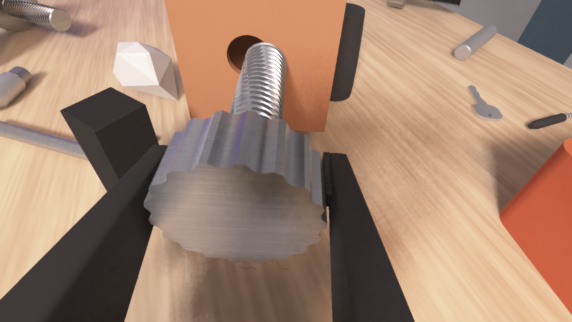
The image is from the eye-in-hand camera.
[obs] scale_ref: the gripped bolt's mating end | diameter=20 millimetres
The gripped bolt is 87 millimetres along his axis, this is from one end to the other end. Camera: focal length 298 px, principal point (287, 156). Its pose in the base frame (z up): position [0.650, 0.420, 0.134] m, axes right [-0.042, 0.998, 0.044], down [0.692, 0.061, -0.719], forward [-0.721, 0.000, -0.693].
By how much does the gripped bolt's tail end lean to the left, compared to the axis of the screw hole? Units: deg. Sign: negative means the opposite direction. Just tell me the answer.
-1
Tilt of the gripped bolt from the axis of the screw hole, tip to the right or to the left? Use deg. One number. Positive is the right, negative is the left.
-1
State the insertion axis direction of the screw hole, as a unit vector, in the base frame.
[-1.00, 0.00, 0.00]
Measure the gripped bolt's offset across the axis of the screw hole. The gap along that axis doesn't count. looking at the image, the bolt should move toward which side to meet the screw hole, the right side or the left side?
the left side
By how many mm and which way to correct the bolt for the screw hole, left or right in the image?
8.0 mm left
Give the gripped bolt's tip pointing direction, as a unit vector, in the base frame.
[-1.00, -0.01, 0.04]
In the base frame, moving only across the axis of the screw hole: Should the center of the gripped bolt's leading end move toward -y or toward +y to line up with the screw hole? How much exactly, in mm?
-y, 7.9 mm
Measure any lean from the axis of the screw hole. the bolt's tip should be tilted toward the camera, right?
no
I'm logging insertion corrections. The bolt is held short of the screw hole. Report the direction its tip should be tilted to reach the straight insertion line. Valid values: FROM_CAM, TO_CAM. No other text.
FROM_CAM
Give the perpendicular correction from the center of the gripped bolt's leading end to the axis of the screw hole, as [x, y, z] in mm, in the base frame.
[0.0, -7.9, 1.3]
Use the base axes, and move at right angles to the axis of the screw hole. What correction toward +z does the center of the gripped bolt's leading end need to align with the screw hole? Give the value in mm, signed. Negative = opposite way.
+1.3
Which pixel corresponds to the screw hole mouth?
(249, 57)
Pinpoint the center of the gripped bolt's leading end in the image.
(265, 61)
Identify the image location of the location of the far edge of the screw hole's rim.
(244, 76)
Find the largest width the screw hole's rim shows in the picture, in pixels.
46 px
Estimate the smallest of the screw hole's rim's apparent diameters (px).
41 px
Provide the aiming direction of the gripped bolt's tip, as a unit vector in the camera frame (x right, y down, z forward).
[0.04, -0.72, 0.69]
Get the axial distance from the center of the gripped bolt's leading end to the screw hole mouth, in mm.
0.5 mm
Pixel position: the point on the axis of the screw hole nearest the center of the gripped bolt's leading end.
(248, 57)
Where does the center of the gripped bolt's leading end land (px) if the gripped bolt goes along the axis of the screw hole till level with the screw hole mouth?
(265, 60)
